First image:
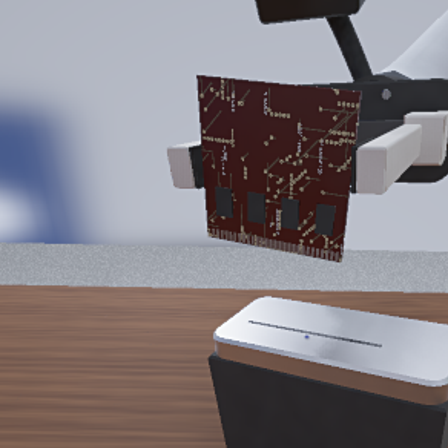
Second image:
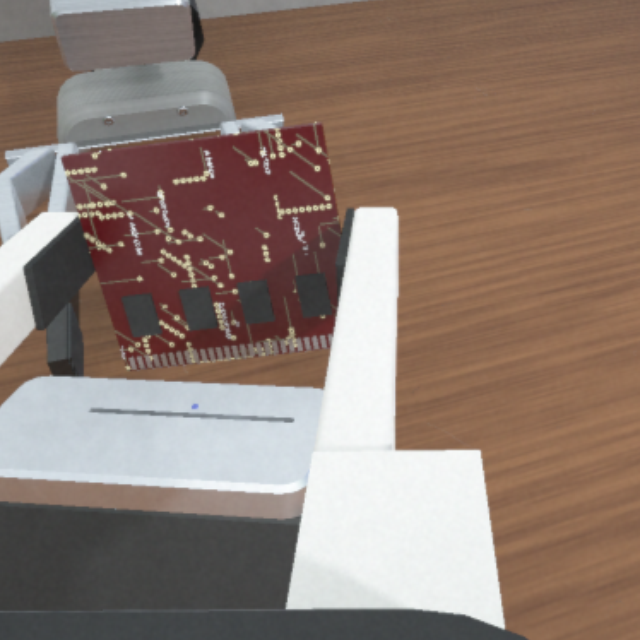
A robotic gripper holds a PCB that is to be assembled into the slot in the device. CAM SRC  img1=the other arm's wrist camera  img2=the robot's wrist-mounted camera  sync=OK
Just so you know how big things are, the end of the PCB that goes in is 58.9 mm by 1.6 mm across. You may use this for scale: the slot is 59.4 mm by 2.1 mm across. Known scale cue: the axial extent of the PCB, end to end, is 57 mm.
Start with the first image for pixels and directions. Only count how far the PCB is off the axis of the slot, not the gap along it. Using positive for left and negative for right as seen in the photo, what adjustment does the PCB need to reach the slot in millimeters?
-13 mm
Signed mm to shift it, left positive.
-13 mm
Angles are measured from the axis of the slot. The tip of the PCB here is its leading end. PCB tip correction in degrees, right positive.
6
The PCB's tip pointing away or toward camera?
away
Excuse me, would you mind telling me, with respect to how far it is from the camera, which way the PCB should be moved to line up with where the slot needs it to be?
Nearer the camera
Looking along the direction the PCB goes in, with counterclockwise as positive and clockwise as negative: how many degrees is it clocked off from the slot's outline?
6°
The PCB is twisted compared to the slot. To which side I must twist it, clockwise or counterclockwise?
Clockwise
